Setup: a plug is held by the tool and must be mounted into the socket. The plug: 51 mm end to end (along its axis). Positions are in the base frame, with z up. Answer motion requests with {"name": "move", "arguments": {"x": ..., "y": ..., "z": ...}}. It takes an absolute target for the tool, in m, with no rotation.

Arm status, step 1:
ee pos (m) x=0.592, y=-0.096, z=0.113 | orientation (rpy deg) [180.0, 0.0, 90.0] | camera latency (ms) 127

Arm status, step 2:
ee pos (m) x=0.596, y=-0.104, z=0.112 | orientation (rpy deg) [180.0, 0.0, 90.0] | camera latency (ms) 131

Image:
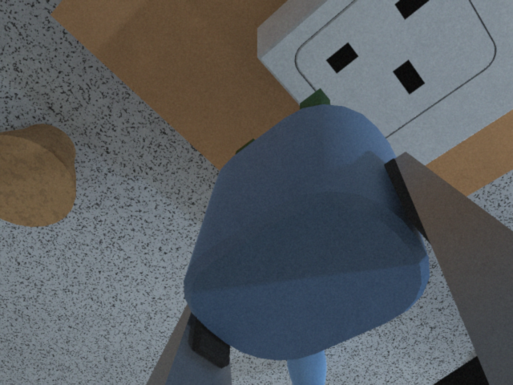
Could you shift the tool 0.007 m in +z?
{"name": "move", "arguments": {"x": 0.596, "y": -0.104, "z": 0.119}}
